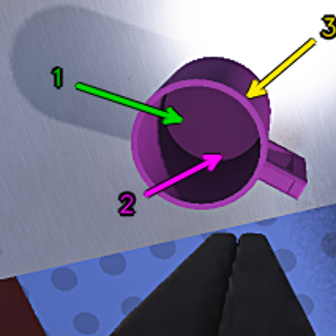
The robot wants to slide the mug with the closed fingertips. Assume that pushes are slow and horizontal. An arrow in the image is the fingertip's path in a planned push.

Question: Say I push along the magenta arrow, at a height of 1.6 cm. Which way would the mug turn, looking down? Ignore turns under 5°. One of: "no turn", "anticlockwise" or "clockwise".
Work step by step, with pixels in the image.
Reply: The push goes from [147, 194] to [218, 157].
In the image, it goes mostly right.
The center of mass is at [218, 129]. Projected to the push's height, it's at [221, 121].
The push's line passes below the center of mass.
Pushing right, below the center of mass, turns it counterclockwise.
Answer: anticlockwise
